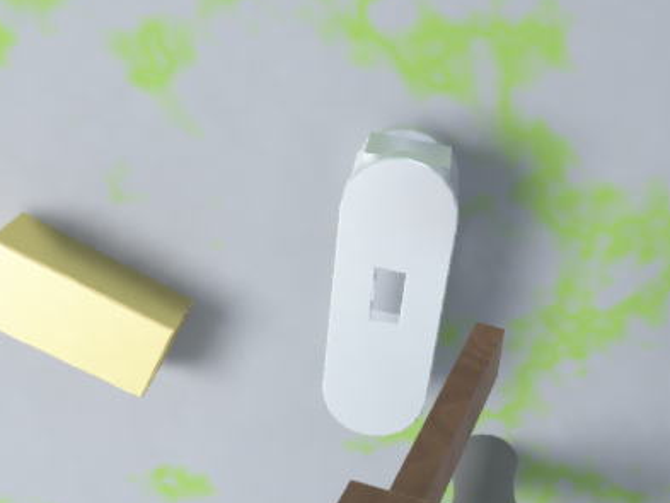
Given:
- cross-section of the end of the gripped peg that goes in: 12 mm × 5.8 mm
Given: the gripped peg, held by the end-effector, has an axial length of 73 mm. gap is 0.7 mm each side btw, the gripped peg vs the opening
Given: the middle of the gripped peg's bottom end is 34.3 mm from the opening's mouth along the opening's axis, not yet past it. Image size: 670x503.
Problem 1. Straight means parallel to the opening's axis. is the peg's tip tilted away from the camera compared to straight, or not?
no

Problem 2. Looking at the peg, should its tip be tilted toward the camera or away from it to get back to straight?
away

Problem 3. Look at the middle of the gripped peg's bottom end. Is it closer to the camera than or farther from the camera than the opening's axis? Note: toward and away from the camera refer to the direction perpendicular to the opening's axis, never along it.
closer

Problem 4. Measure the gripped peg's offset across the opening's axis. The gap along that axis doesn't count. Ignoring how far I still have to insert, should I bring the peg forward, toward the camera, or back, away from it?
I should bring it back.

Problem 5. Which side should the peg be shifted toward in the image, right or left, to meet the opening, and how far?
Left, 22.5 mm

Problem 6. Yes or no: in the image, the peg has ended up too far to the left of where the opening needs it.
No

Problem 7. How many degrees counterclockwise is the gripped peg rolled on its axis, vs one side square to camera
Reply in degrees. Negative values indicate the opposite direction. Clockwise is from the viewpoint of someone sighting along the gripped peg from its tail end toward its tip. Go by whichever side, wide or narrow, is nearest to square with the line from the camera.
14

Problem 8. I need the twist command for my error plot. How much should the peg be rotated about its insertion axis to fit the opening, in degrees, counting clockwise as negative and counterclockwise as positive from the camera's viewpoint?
-3°

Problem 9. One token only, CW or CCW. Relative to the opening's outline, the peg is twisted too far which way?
CCW

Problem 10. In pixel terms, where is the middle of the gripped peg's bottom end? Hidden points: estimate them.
(488,348)

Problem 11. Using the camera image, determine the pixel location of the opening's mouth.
(387,297)

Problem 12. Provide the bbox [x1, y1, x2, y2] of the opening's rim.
[369, 268, 406, 324]

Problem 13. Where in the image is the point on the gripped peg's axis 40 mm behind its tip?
(422,482)

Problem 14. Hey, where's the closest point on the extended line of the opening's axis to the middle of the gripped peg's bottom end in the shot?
(374,368)

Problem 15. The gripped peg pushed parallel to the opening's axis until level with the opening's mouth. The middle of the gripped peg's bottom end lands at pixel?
(485,278)
